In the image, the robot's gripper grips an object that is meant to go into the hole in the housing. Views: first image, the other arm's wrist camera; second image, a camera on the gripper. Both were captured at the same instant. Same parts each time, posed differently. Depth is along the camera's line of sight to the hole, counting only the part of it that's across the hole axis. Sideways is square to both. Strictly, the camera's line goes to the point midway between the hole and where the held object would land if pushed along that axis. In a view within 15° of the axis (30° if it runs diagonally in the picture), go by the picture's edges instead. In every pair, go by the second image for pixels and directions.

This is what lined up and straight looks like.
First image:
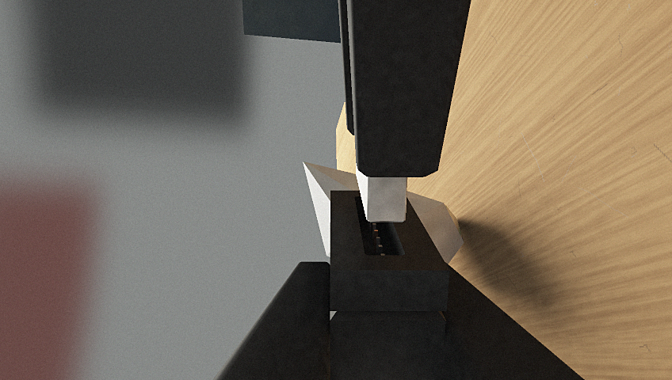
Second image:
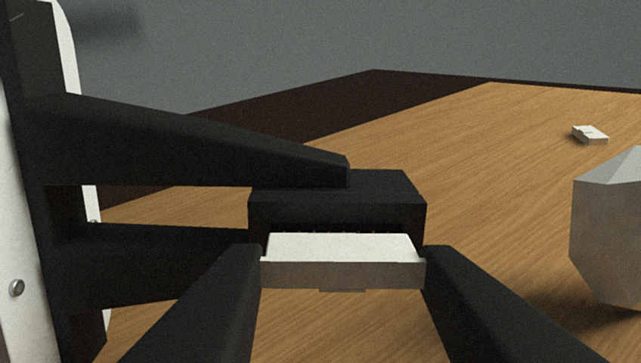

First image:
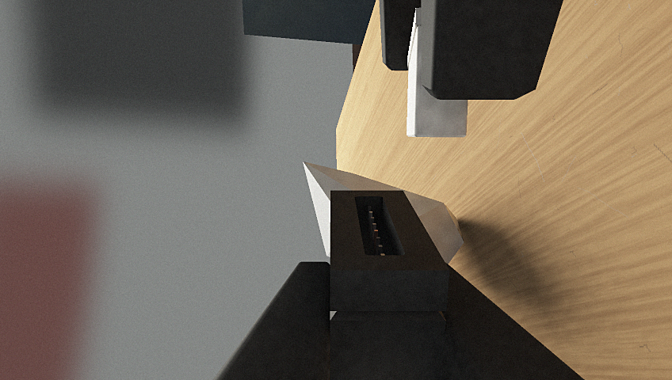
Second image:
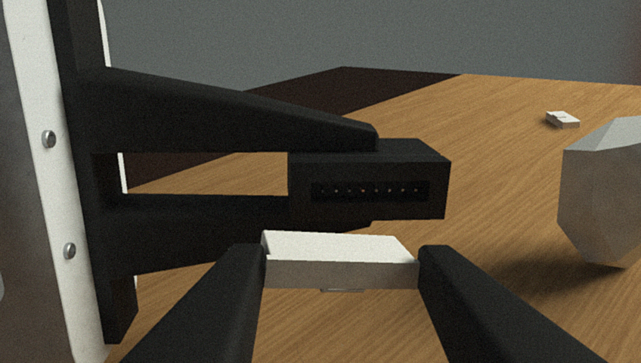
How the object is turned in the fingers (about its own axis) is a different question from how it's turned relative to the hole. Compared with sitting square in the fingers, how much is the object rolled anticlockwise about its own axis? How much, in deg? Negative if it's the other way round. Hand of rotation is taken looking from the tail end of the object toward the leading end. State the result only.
-8.0
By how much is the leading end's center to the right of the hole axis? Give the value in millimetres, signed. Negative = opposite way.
-16.7
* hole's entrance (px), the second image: (370, 192)
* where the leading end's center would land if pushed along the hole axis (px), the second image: (321, 214)
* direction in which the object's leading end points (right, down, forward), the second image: [-0.24, -0.33, 0.92]
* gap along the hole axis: 20.1 mm

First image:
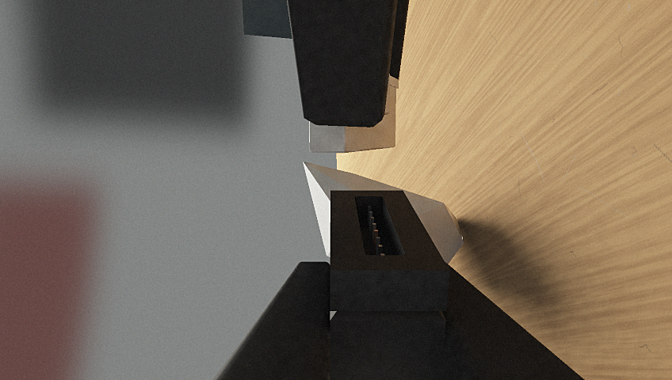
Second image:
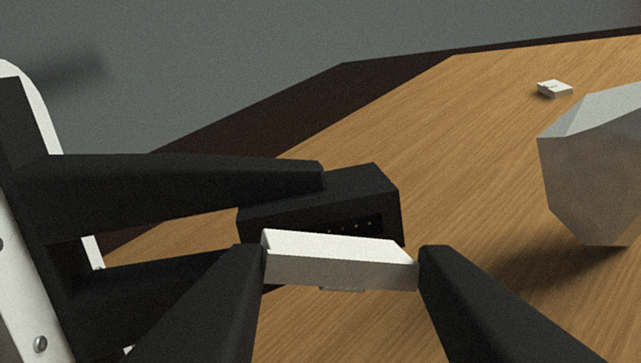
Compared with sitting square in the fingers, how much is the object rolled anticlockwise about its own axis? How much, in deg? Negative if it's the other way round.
-10.0
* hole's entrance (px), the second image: (323, 234)
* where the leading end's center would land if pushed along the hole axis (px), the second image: (322, 223)
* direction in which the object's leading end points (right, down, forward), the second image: [-0.24, -0.27, 0.93]
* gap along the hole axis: 15.2 mm

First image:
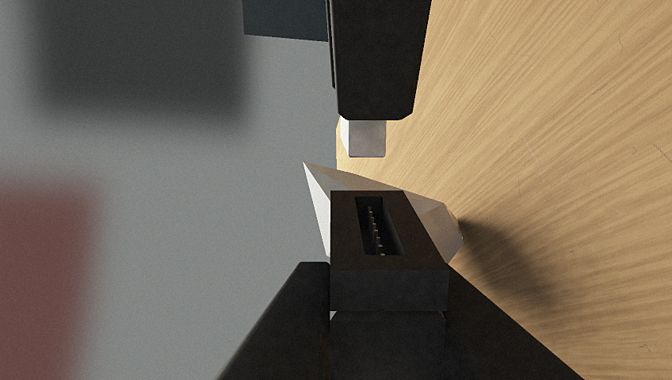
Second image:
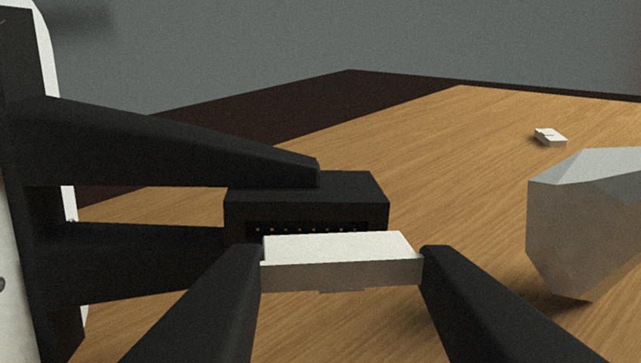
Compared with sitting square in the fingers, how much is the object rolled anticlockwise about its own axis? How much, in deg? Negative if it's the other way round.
0.0
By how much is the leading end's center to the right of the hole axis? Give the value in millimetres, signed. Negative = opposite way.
6.3
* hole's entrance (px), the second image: (307, 231)
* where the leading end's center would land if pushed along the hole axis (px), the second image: (326, 221)
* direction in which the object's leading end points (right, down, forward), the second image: [-0.13, -0.32, 0.94]
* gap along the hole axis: 15.0 mm
